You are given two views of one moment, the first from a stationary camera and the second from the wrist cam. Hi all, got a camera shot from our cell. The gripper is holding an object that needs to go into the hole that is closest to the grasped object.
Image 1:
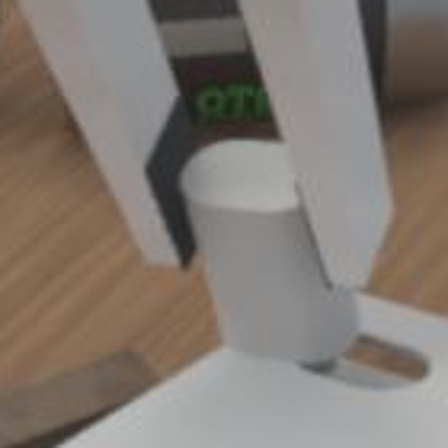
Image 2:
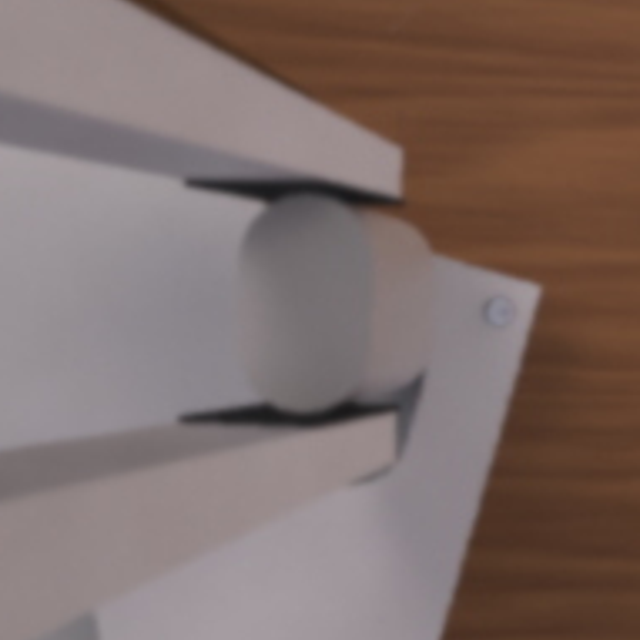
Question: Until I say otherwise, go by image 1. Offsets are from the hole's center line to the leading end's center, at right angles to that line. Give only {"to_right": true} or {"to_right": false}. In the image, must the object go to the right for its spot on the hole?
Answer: {"to_right": true}

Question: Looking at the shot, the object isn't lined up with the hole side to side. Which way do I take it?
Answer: Right

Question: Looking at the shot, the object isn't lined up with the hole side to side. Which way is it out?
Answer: Left

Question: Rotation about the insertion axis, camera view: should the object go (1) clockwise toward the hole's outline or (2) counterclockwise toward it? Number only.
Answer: 1

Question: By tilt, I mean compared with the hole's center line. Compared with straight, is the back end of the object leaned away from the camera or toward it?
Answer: Toward the camera

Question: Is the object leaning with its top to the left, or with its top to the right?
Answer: Top to the left

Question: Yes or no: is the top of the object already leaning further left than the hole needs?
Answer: yes

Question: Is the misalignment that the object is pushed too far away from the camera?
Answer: Yes
